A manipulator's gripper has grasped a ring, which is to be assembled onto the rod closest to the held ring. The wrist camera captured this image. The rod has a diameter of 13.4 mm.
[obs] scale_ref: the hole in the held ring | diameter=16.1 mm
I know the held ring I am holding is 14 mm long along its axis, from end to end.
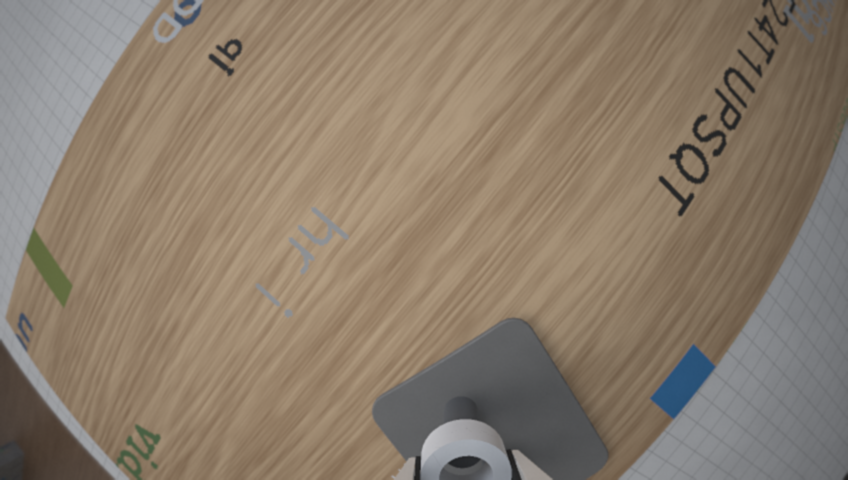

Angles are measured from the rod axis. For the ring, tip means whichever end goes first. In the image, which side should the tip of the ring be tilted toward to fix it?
Right

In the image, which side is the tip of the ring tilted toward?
Left

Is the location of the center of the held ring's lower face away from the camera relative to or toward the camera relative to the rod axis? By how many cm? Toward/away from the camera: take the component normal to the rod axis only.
away, 0.08 cm

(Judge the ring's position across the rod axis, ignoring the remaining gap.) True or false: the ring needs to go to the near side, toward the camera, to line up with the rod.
True

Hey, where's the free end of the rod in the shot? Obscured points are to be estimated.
(462, 451)

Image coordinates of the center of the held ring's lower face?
(463, 455)

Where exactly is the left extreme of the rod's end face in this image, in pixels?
(442, 452)

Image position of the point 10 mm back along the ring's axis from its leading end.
(465, 470)

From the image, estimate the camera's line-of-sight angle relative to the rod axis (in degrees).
31 deg

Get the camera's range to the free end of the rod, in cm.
14.4 cm

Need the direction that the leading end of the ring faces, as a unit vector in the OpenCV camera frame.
[0.02, -0.02, 1.00]

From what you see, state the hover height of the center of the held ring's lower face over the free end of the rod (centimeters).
0.08 cm

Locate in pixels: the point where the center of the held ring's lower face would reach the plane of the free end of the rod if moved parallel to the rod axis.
(463, 453)

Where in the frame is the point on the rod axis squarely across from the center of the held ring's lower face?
(462, 452)

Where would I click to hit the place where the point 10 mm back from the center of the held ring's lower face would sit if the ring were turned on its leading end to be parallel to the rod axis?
(464, 471)
